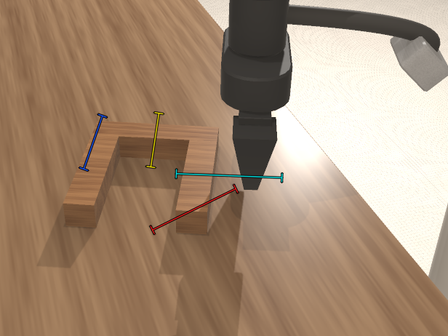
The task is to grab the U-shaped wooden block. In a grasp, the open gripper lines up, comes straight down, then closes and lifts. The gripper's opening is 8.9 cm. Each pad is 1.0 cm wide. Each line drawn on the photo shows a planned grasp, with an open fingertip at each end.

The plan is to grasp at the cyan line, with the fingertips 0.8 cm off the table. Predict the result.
It's held firmly, and lifts cleanly.
